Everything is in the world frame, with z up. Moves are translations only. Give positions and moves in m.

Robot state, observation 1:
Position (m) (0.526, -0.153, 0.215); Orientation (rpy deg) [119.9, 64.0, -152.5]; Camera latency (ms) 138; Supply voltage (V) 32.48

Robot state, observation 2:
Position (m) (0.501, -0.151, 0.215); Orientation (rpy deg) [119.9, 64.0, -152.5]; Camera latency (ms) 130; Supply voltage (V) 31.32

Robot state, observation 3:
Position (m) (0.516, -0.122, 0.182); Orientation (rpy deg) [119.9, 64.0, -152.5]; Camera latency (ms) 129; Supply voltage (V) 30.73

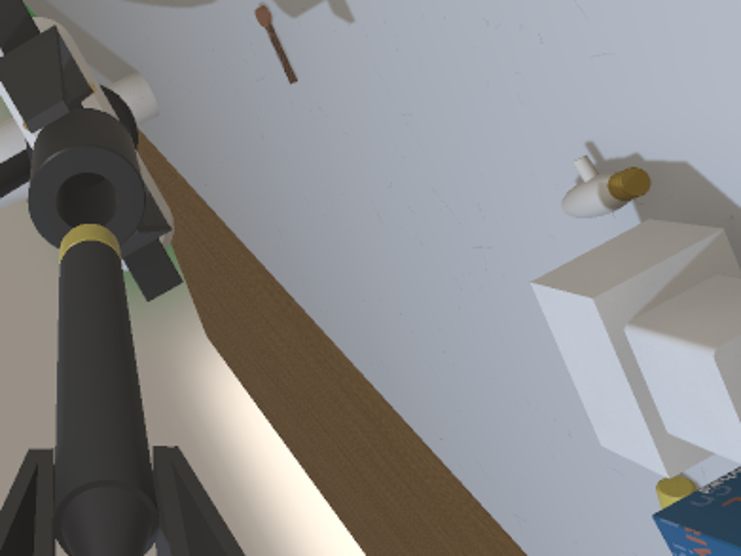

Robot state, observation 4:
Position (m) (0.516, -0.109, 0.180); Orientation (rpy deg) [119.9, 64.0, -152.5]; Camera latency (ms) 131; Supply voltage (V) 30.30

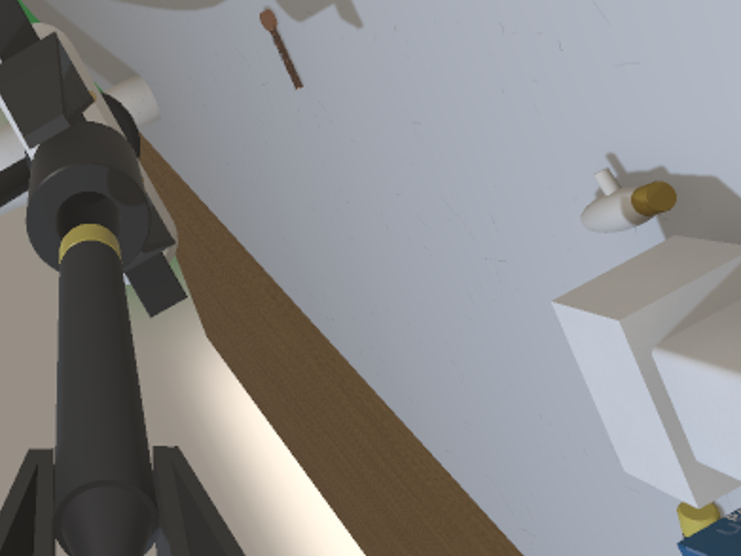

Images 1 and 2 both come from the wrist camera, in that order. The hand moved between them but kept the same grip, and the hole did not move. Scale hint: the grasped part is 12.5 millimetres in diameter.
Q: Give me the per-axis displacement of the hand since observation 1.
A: (-0.010, 0.044, -0.035)
